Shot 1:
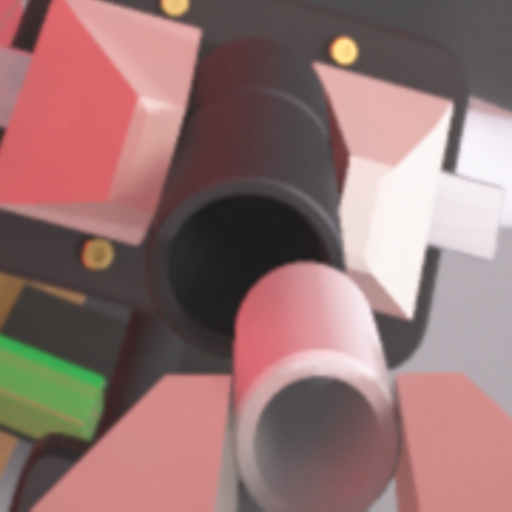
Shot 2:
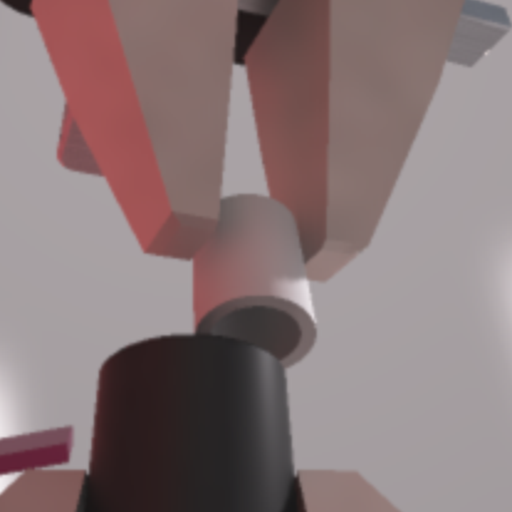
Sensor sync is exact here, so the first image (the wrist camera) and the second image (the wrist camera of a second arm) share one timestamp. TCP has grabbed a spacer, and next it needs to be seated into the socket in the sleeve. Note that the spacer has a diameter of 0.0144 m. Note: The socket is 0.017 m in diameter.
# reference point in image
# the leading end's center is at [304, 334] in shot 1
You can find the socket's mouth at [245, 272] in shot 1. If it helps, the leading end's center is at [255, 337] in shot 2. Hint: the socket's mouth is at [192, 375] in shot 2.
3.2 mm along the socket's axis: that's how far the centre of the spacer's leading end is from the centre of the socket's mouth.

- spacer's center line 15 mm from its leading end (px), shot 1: [316, 431]
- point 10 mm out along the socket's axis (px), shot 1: [241, 343]
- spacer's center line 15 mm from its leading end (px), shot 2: [245, 238]
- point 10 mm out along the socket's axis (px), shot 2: [193, 292]
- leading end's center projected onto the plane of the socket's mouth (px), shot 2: [257, 365]
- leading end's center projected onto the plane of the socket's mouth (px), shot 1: [304, 312]
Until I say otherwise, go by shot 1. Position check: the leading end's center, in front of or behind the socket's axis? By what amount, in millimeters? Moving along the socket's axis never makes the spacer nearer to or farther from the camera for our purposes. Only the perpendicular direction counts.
behind, 4.7 mm
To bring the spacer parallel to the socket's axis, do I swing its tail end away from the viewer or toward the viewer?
away
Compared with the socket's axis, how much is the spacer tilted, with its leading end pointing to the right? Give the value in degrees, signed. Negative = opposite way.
-2
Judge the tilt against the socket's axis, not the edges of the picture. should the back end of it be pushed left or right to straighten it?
left
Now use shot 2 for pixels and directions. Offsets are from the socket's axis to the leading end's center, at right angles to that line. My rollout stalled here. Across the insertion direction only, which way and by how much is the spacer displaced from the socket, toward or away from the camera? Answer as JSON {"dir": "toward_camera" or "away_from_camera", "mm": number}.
{"dir": "toward_camera", "mm": 2.4}
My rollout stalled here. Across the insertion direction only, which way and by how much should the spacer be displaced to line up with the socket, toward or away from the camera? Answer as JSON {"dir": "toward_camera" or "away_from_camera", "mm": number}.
{"dir": "away_from_camera", "mm": 2.4}
